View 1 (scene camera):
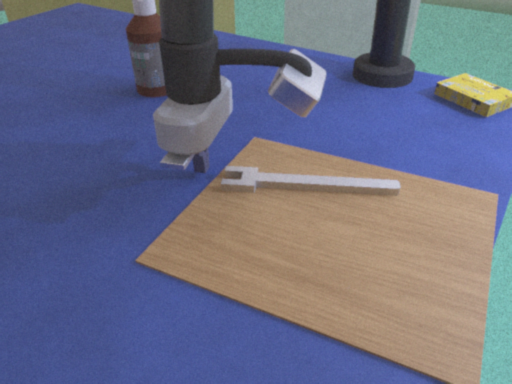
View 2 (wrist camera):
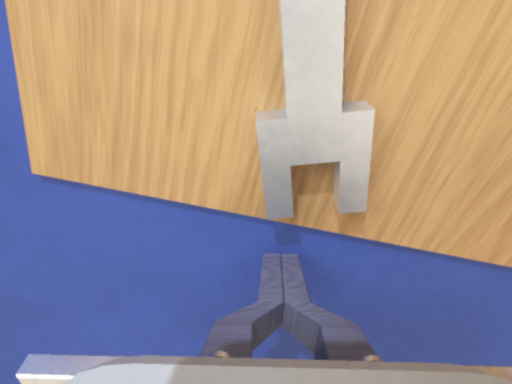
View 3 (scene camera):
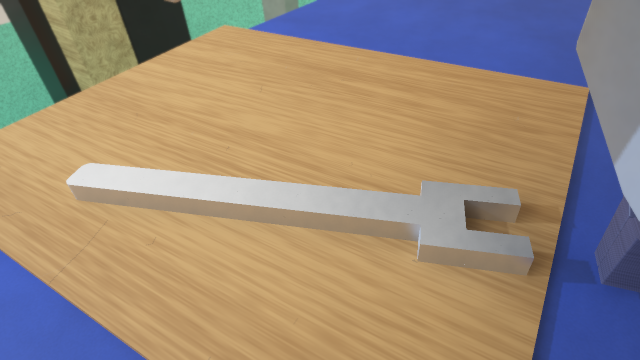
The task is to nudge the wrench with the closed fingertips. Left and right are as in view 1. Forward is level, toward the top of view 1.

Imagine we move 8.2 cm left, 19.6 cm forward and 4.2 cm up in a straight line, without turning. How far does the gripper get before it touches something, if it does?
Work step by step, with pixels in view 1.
Path of the gripper's tip: (202, 169) to (152, 63)
Height above the table: 0.4 cm to 4.6 cm
After 16.2 cm, the body of the gripper hits the bottle at (156, 30).
Answer: About 16.2 cm
